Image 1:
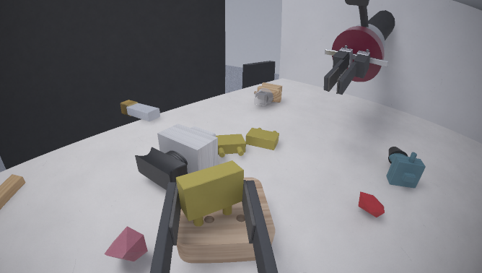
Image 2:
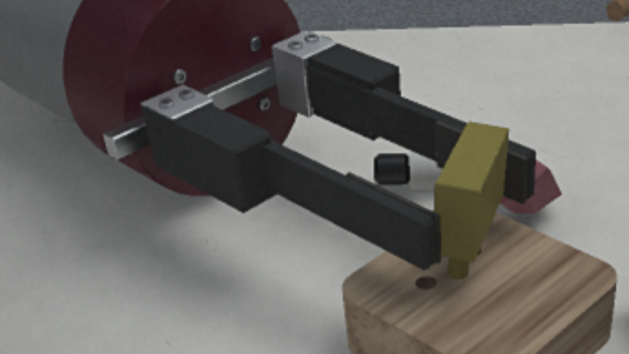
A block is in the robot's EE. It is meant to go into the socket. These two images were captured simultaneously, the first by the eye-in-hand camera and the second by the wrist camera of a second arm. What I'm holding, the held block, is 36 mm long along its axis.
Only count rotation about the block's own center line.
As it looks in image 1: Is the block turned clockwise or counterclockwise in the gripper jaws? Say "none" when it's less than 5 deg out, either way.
Counterclockwise
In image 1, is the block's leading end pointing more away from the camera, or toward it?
Away
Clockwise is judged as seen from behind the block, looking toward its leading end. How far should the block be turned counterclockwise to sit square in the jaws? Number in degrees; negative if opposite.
-25
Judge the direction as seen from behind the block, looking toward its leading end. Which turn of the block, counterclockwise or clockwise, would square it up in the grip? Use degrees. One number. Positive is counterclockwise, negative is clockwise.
-25
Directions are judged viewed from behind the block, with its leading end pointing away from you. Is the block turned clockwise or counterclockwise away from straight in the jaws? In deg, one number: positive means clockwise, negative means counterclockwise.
-25
